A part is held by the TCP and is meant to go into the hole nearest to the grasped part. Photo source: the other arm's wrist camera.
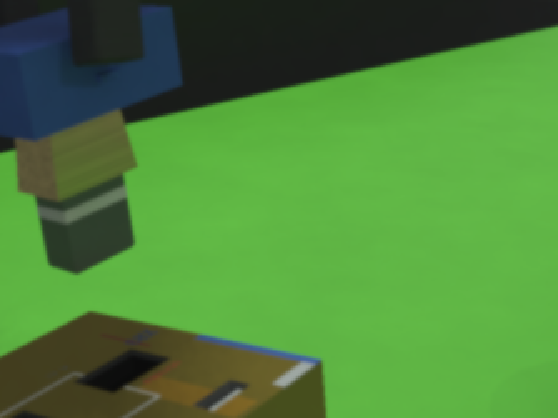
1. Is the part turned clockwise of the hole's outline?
Yes.
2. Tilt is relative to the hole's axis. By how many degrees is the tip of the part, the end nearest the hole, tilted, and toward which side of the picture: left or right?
2.7° to the right
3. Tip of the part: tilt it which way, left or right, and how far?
2.7° to the left
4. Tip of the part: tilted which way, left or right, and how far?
2.7° to the right
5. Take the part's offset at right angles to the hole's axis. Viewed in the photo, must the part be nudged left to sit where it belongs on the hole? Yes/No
No
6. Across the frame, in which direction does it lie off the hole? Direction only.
left
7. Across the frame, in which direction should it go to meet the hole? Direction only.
right
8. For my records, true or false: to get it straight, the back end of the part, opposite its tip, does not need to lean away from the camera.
False
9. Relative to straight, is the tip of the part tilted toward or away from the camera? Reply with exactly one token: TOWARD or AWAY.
AWAY
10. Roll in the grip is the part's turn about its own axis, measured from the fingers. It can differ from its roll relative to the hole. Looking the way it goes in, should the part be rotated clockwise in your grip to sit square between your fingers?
Yes
